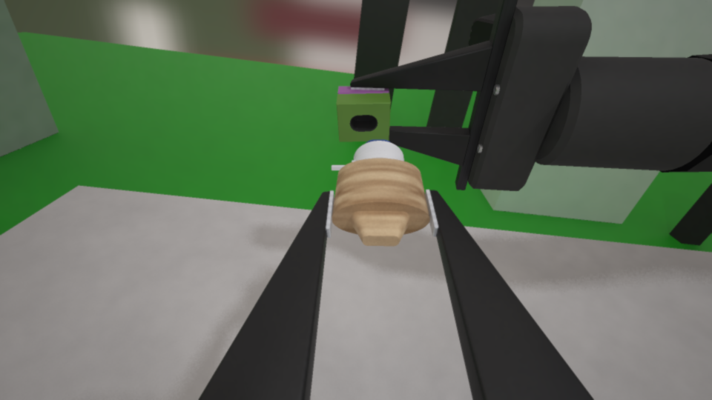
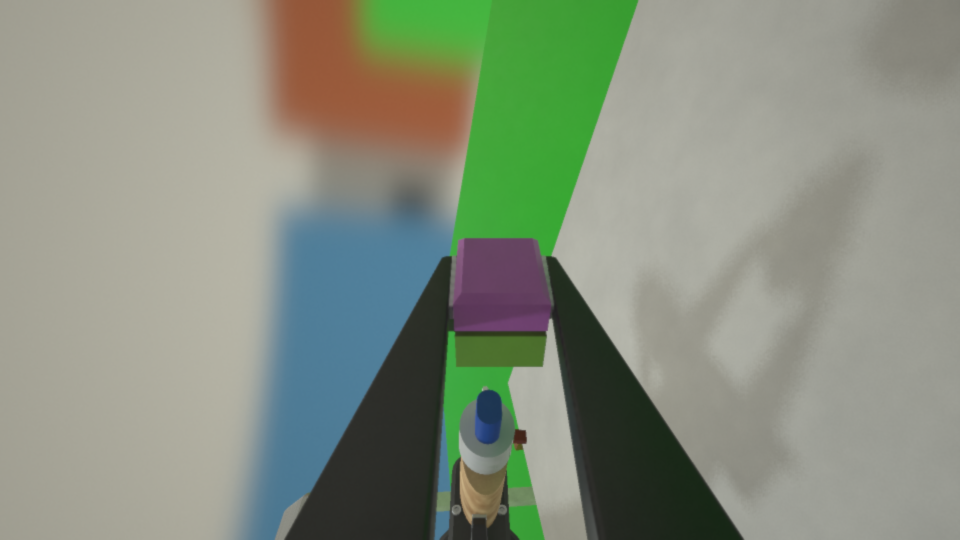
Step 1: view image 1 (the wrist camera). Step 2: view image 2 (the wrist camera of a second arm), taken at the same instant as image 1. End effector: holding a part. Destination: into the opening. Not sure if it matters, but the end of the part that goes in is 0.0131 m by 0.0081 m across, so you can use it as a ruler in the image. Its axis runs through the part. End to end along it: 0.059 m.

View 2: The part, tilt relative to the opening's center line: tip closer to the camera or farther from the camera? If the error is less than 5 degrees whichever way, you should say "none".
none

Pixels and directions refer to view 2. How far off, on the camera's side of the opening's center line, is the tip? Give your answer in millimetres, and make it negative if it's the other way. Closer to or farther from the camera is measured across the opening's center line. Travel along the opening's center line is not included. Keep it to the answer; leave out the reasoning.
6.8

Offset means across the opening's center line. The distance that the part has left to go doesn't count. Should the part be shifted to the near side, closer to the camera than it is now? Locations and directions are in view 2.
No

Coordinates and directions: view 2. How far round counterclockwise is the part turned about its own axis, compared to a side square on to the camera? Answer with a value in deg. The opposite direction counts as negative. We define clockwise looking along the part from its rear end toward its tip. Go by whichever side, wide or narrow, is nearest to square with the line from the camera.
-6.6

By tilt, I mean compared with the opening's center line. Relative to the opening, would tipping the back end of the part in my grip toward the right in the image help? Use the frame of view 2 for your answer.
Yes

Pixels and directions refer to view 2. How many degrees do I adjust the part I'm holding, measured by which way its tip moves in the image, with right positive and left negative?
-3.1°

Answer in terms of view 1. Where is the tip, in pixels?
(378,147)

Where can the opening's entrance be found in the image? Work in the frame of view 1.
(363,123)

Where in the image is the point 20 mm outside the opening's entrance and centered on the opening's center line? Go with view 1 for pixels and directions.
(363,143)

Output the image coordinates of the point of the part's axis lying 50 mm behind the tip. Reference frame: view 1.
(380,220)

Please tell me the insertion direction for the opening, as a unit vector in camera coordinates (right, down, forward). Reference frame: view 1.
[0.01, -0.68, 0.74]

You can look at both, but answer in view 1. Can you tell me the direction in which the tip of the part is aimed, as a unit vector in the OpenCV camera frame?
[0.04, -0.64, 0.77]

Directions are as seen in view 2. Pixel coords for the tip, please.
(489,406)

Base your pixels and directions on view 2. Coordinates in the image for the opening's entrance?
(497,330)

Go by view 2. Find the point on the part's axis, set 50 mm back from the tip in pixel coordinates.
(480,482)

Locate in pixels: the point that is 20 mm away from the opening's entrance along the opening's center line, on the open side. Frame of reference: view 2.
(496,376)

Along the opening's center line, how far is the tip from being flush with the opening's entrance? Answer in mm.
26.4 mm

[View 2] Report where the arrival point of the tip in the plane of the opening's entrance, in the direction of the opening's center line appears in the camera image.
(490,347)

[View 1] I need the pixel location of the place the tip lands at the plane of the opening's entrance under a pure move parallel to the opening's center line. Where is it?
(376,119)

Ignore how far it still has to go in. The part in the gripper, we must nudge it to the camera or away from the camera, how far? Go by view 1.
Away from the camera, 1.9 mm.

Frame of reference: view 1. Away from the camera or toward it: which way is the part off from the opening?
toward
